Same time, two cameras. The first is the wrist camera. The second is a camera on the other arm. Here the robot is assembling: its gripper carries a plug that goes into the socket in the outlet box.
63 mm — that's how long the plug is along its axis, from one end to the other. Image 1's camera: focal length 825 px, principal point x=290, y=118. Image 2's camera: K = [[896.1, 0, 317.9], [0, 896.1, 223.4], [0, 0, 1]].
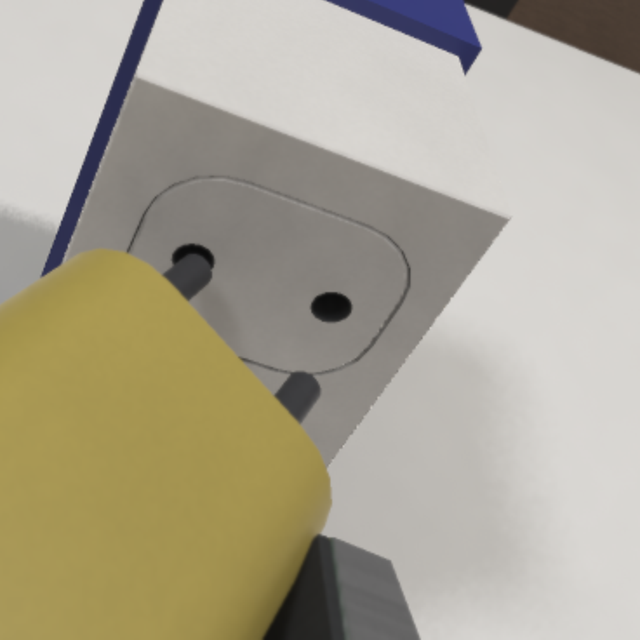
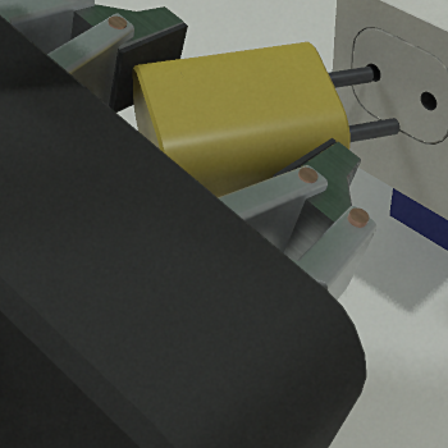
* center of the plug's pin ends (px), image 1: x=251, y=325
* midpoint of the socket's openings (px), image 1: x=263, y=284
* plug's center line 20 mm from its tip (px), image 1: x=158, y=424
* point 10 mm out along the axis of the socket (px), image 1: x=259, y=343
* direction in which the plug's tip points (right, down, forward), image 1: [0.43, -0.28, 0.86]
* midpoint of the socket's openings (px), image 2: x=400, y=86
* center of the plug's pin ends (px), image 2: x=384, y=99
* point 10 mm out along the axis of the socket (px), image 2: x=376, y=101
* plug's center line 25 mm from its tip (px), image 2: x=295, y=113
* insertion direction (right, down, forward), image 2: [0.67, -0.48, 0.56]
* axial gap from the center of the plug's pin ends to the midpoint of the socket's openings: 6.1 mm
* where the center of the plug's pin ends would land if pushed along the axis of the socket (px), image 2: x=398, y=90
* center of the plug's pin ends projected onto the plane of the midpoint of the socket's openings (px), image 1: x=254, y=291

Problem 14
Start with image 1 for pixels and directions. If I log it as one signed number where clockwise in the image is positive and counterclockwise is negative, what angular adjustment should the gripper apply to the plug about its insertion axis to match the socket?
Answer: -13°

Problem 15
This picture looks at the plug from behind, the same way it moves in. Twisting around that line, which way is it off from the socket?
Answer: Clockwise.

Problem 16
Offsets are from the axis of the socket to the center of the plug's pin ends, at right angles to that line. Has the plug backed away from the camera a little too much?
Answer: Yes

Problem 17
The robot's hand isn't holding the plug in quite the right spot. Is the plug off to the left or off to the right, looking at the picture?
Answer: It's off to the left.

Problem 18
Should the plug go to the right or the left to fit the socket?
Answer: It should go to the right.

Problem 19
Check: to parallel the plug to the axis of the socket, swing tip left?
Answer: yes

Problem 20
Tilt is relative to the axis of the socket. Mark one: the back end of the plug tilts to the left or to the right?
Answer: left

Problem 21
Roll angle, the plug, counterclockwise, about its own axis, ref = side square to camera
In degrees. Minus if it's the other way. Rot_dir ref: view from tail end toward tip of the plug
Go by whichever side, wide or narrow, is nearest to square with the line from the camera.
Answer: -3

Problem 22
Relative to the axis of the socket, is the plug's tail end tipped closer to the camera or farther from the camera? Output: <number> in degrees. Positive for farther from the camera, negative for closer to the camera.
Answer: -11

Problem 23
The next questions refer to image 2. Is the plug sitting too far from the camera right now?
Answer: Yes

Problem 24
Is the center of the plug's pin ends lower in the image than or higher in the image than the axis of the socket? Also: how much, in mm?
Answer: 0.6 mm lower
